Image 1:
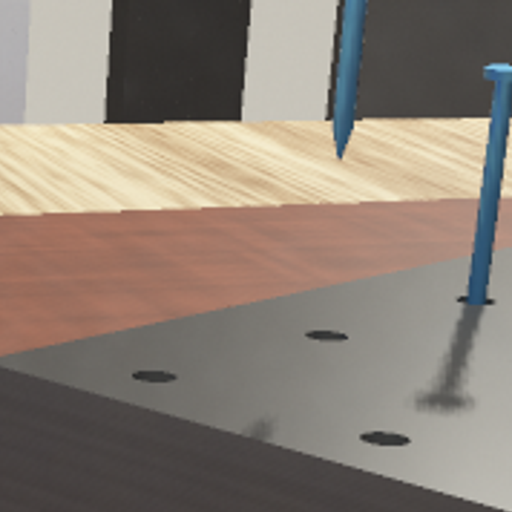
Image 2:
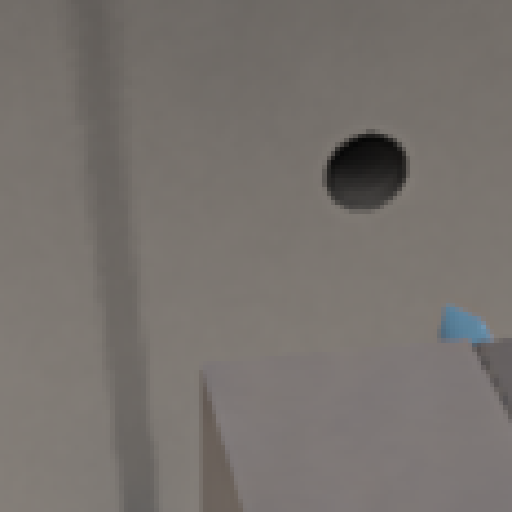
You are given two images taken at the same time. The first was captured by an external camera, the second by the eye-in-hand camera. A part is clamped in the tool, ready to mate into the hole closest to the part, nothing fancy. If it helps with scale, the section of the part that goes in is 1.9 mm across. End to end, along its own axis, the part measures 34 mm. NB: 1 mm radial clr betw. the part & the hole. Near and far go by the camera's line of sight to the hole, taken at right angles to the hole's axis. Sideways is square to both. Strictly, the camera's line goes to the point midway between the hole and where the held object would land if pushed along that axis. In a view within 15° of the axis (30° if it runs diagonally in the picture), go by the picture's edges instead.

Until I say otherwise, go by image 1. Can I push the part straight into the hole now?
Yes. It's lined up and straight, so slide it straight in.

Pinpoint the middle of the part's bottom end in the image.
(339,160)

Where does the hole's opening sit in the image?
(326,335)

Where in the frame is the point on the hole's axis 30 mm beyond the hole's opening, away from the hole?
(362,1)

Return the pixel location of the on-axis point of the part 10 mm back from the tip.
(351,46)

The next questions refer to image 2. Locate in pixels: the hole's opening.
(366,172)

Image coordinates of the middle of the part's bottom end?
(447,307)

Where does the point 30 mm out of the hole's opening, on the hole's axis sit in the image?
(508,454)

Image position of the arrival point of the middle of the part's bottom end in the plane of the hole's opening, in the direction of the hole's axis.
(378,172)

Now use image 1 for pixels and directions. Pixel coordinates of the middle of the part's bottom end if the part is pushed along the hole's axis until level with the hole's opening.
(320,335)
